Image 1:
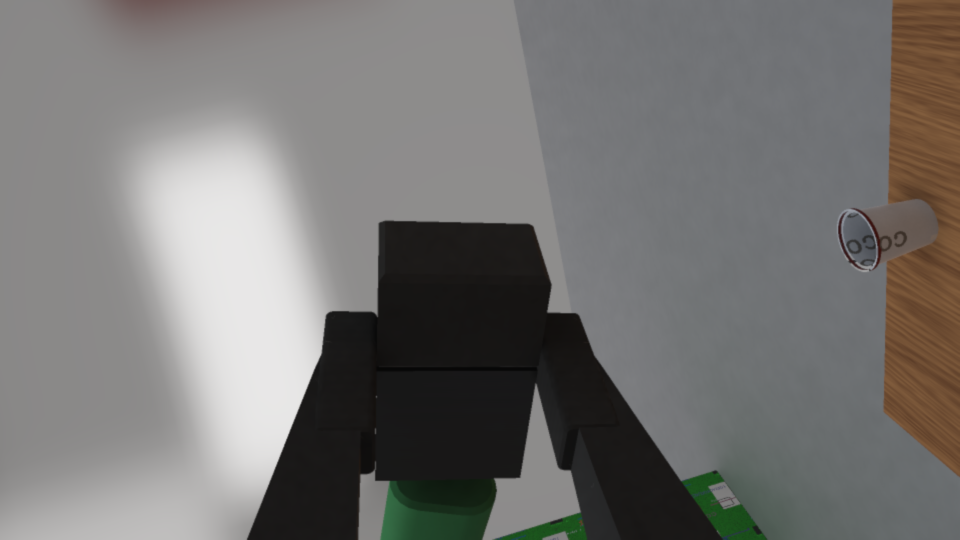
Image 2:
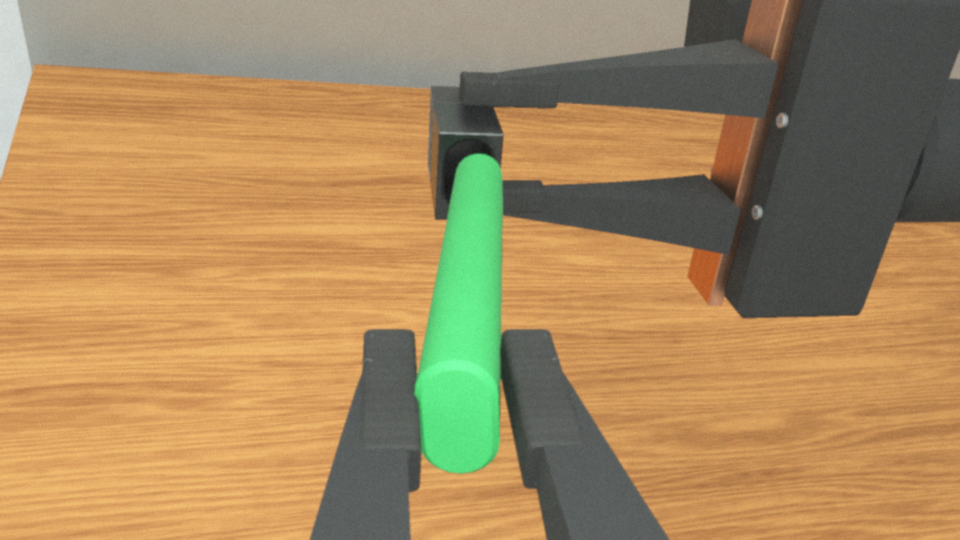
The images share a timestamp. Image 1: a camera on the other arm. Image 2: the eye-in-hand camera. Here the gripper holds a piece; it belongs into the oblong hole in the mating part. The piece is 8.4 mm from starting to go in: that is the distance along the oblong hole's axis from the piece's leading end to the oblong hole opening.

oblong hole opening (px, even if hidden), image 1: (445,444)
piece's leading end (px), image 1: (444,481)
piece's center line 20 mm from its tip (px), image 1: (432,530)
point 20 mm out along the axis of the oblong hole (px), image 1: (440,507)
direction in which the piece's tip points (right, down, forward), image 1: [0.17, -0.74, -0.65]
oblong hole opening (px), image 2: (468,178)
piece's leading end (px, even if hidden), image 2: (479,190)
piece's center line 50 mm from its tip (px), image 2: (473,259)
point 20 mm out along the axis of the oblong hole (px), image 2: (475,205)
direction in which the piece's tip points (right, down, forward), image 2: [0.03, -0.43, 0.90]
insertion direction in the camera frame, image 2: [-0.11, -0.50, 0.86]
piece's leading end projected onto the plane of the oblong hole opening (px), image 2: (476,179)
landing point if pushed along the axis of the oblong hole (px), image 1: (446,453)
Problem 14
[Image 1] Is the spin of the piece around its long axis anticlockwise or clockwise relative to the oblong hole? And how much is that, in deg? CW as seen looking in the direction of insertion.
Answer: anticlockwise, 6 degrees
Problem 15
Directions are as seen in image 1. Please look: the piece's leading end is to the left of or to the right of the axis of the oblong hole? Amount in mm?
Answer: right, 0.5 mm
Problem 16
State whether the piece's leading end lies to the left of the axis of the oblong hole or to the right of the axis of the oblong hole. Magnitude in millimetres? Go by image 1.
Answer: right, 0.5 mm
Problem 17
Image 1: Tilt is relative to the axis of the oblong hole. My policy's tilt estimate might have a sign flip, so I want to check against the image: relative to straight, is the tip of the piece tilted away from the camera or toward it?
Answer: The tip is tilted toward the camera.
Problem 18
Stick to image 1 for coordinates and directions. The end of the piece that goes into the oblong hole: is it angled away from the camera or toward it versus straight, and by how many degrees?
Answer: Toward the camera, 8°
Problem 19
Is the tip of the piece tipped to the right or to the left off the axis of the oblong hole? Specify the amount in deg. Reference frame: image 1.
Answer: right, 5 degrees
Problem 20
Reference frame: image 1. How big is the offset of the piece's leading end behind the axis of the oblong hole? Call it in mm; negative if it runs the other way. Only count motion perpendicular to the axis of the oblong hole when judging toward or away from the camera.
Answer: -2.5
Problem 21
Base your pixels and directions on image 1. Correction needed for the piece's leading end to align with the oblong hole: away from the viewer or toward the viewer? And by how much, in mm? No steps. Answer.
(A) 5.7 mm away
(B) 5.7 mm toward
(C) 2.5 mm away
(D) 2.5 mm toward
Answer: C
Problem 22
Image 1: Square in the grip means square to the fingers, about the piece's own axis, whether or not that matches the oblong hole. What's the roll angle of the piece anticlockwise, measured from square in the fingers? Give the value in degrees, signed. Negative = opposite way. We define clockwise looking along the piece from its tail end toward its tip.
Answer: 6
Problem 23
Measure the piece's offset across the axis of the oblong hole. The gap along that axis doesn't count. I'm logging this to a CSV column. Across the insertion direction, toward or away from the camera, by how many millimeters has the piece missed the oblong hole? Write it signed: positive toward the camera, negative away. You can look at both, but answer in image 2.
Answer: -0.9
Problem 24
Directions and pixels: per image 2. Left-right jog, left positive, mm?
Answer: 2.4 mm
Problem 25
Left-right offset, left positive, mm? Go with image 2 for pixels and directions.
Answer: -2.4 mm
